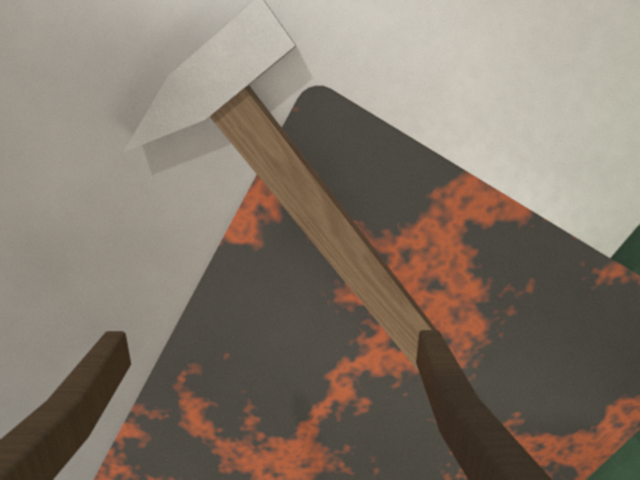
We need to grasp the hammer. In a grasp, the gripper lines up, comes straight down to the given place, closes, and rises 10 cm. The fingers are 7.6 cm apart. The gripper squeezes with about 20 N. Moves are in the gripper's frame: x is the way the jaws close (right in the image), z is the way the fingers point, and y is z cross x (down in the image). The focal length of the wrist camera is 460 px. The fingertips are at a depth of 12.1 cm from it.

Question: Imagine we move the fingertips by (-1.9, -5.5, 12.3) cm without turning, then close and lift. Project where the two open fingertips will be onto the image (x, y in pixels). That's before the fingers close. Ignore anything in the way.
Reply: (167, 91) and (331, 92)

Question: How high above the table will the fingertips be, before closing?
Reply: 1.8 cm

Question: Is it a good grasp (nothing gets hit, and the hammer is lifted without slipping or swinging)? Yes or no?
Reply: No

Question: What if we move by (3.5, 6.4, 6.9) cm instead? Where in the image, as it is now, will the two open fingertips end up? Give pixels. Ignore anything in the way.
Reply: (283, 376) and (449, 375)

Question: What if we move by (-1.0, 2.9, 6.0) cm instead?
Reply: (167, 320) and (354, 319)
